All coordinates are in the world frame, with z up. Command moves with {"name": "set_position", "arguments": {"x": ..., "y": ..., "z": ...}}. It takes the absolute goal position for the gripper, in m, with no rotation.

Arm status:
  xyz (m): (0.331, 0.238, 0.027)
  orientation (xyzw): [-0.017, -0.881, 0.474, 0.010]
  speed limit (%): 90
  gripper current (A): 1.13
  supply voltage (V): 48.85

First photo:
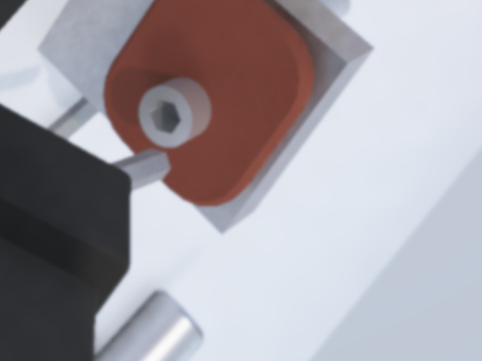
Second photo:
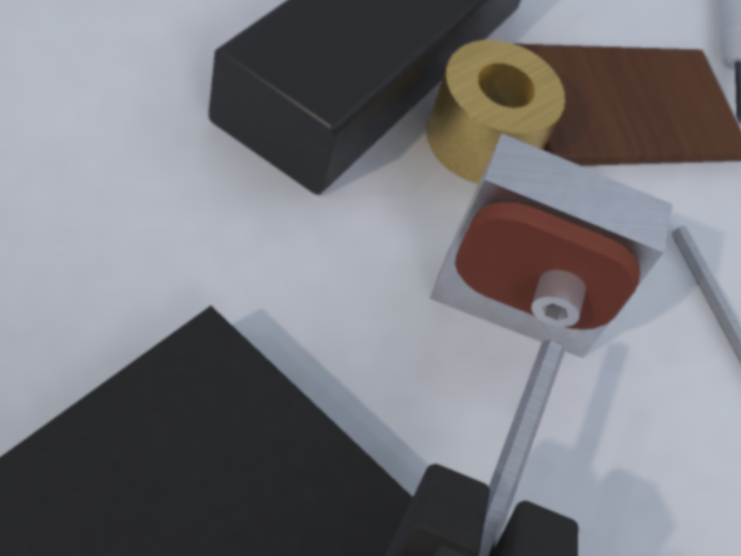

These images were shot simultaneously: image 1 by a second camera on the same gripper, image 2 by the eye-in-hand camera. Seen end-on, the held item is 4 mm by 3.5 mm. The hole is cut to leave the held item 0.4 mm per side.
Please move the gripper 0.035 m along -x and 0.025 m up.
{"name": "set_position", "arguments": {"x": 0.296, "y": 0.238, "z": 0.052}}
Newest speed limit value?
90%
